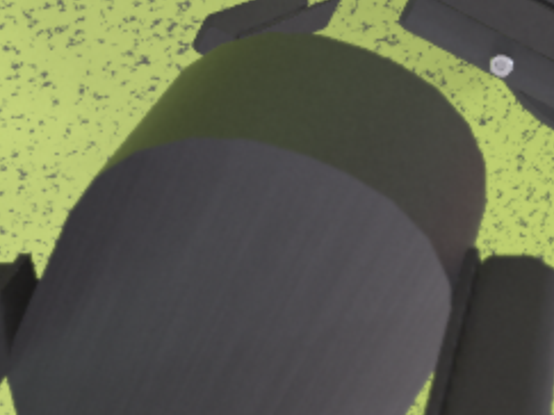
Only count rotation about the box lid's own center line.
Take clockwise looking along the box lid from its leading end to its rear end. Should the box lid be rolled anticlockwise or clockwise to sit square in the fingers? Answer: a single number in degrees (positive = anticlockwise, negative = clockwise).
-30
